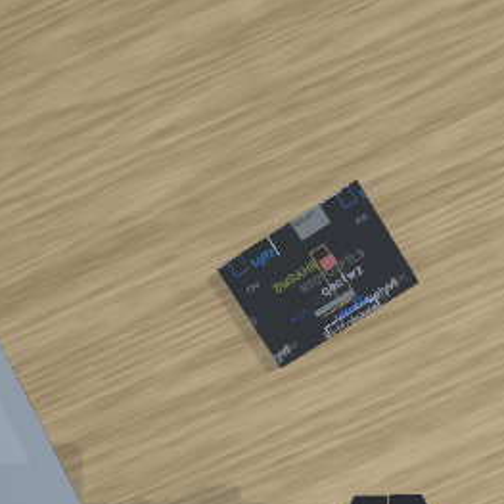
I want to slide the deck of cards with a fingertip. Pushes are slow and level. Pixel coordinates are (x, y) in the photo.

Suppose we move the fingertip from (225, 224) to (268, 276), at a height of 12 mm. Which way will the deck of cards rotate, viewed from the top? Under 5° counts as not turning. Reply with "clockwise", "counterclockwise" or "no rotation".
counterclockwise
